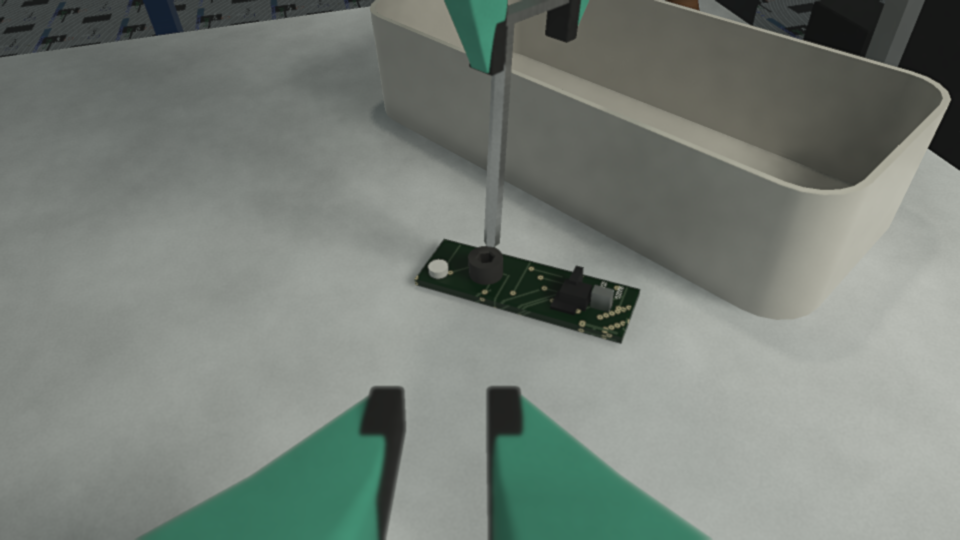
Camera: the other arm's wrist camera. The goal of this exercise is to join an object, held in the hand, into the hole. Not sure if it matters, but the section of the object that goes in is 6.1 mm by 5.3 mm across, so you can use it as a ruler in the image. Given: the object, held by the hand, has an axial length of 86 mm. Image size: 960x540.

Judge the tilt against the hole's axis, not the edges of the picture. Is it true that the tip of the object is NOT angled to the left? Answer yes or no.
no

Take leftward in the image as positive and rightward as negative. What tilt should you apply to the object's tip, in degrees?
-4°

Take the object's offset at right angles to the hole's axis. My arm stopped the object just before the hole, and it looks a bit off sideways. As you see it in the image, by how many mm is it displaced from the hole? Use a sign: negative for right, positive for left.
-3 mm

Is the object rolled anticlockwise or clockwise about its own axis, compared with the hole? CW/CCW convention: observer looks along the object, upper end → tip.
clockwise

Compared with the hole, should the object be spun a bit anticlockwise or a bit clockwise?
anticlockwise

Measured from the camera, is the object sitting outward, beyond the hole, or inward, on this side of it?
Inward

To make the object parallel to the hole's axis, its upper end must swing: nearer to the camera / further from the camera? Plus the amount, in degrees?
3° nearer

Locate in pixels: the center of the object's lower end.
(491, 243)

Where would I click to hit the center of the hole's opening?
(485, 256)

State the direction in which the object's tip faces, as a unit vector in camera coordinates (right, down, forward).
[-0.03, 0.77, 0.64]

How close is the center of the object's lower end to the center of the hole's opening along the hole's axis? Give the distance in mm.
8 mm

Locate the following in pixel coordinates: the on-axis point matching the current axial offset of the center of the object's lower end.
(484, 241)

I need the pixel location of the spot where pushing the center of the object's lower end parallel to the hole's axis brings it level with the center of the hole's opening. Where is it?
(492, 259)
